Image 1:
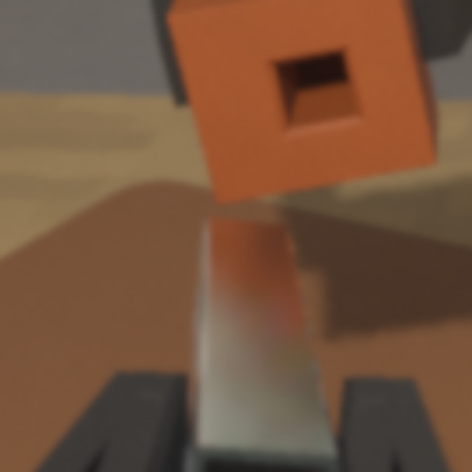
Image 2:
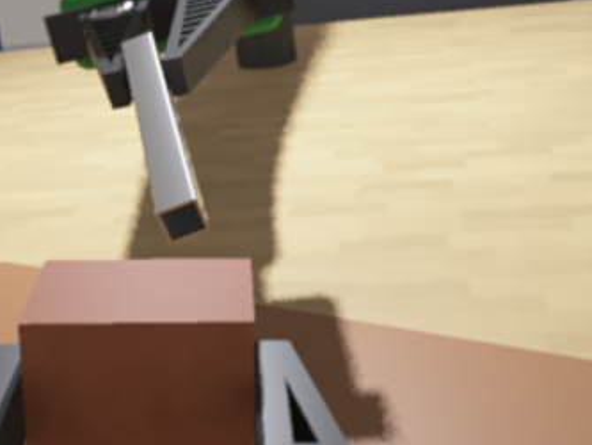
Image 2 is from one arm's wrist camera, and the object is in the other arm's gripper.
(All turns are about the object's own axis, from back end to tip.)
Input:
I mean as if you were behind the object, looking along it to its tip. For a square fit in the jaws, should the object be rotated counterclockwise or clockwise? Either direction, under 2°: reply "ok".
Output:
counterclockwise
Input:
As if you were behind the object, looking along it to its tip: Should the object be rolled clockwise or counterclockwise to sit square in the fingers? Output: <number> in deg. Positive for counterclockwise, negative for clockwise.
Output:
5
